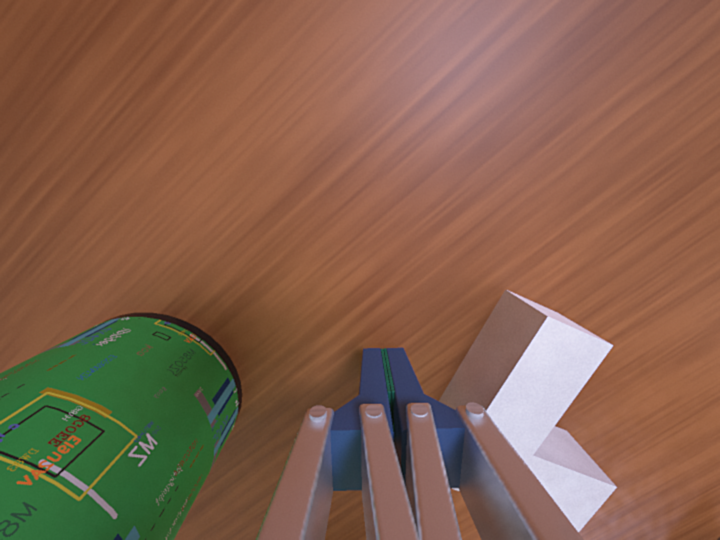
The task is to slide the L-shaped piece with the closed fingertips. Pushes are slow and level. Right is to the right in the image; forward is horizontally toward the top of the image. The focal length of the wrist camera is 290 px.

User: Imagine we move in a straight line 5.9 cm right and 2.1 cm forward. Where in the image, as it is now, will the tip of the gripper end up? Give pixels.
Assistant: [534, 323]

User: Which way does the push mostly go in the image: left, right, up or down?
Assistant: right

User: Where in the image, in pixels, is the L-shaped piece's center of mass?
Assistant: [513, 418]

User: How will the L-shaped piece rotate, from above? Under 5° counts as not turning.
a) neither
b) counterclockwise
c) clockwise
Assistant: c

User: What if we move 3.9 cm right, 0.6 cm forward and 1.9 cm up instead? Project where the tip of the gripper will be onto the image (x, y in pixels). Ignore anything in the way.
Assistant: [502, 388]
